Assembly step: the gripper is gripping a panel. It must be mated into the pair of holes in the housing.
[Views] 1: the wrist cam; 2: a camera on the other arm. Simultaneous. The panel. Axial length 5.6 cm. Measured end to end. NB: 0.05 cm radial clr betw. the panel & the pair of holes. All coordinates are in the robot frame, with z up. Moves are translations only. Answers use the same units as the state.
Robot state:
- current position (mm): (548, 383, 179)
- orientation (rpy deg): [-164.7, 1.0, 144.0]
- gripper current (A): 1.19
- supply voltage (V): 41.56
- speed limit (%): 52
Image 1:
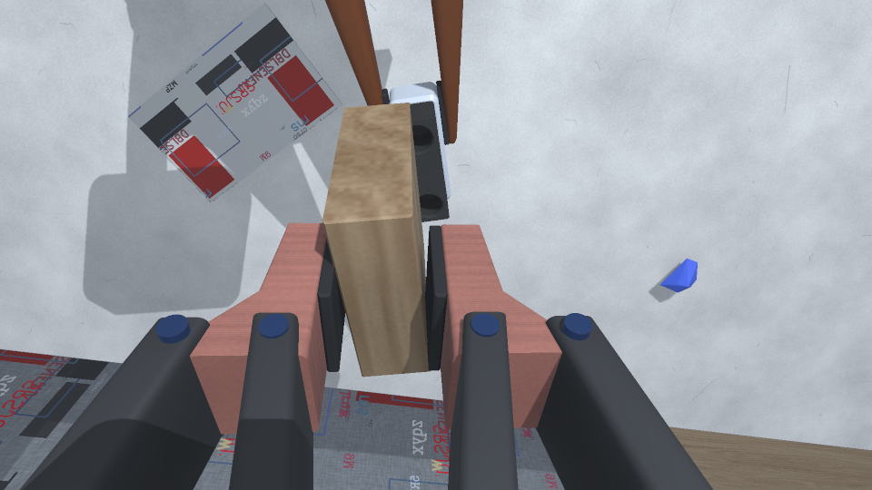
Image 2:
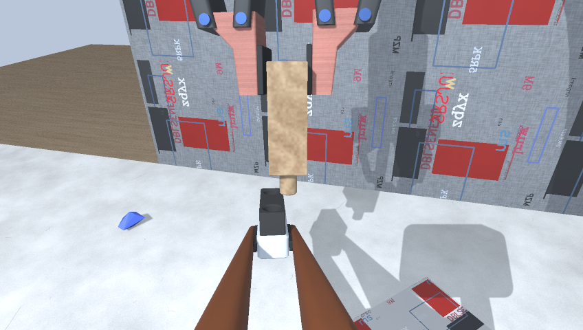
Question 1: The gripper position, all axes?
(548, 383, 179)

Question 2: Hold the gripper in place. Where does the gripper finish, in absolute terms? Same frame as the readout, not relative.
(548, 383, 179)
